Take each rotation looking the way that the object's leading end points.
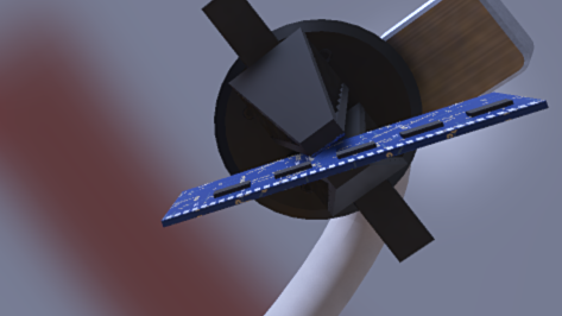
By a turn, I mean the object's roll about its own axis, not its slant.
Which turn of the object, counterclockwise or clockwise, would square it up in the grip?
clockwise
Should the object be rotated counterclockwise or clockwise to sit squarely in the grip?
clockwise
